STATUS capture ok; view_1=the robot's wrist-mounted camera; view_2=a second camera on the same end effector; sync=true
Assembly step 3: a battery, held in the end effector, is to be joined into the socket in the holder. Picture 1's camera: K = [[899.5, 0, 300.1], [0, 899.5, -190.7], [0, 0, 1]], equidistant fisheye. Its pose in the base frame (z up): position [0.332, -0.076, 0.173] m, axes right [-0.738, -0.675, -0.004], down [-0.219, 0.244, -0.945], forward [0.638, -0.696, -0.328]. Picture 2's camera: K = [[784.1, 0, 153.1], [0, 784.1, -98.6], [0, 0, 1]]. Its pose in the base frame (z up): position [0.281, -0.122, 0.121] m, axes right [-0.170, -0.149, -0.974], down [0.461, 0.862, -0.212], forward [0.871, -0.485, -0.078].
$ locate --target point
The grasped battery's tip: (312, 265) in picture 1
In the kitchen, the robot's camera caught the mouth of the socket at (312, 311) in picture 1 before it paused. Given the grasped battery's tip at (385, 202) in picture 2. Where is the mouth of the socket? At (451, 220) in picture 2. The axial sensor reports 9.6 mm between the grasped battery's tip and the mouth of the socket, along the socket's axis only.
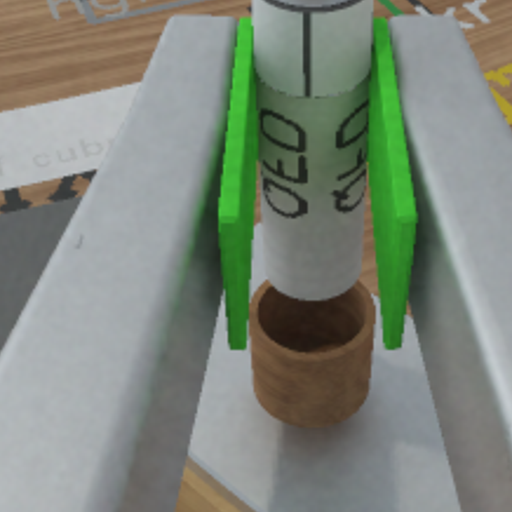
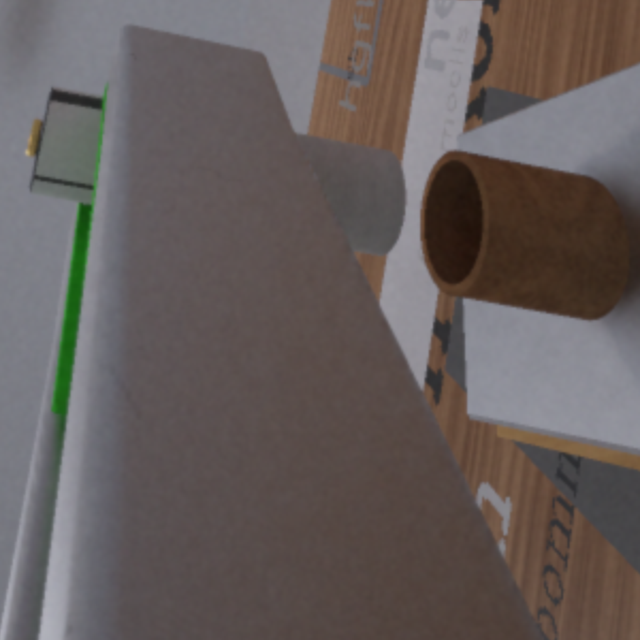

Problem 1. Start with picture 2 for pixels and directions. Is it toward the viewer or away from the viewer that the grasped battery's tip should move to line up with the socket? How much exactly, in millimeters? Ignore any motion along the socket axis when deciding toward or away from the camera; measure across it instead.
toward, 1 mm

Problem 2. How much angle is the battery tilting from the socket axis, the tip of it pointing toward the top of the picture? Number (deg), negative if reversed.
0
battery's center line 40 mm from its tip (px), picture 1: (312, 48)
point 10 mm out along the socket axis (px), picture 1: (312, 269)
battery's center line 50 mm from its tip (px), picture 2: (39, 138)
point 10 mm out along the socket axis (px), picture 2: (384, 207)
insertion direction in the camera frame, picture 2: [0.97, 0.21, 0.08]
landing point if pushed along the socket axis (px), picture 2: (449, 214)
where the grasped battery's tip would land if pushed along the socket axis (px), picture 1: (312, 305)

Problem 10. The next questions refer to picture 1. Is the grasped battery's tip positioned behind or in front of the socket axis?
behind
